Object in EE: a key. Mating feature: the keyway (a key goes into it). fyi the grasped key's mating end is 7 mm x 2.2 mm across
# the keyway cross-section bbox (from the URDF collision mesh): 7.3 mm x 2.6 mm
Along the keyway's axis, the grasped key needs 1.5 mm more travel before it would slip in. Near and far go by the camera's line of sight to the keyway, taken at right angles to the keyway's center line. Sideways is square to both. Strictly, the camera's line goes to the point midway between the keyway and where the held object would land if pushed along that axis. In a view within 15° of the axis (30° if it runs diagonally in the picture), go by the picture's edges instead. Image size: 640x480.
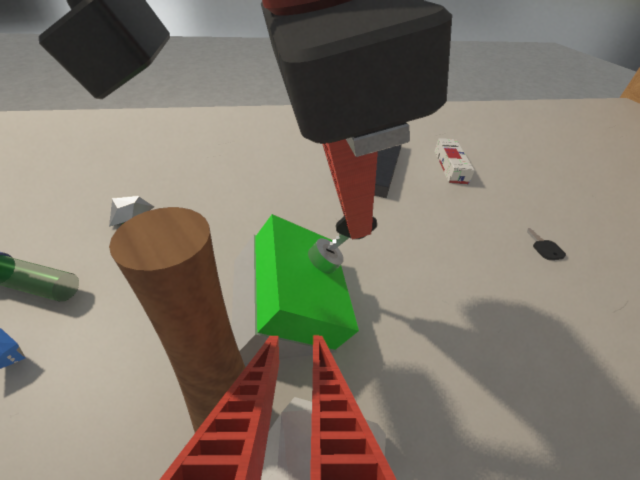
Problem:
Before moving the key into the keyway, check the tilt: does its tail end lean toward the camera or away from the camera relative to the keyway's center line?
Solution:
toward

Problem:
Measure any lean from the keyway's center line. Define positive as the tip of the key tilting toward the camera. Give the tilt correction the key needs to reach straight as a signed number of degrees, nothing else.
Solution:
12

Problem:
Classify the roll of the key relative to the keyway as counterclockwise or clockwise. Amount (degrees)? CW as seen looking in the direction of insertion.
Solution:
Unclear from this view: probably between 19° clockwise and 27° counterclockwise. A closer look or another angle would help.

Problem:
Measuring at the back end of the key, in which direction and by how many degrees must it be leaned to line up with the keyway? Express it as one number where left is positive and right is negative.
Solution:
+6°

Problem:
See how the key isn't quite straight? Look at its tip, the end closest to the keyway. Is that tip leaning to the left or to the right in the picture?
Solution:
Left

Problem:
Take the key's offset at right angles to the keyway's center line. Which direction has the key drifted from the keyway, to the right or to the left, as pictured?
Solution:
It has drifted to the left.

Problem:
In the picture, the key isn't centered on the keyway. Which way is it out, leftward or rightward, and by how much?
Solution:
Leftward, 2.1 mm

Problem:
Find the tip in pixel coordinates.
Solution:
(329, 248)

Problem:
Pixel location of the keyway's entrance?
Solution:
(330, 251)

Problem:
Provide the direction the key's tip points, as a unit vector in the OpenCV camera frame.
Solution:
[-0.56, 0.49, 0.66]

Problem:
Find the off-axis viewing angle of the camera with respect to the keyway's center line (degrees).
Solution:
60°

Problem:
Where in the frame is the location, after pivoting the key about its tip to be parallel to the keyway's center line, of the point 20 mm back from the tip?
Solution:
(347, 228)

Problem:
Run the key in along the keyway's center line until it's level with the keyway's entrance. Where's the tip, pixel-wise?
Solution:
(327, 249)
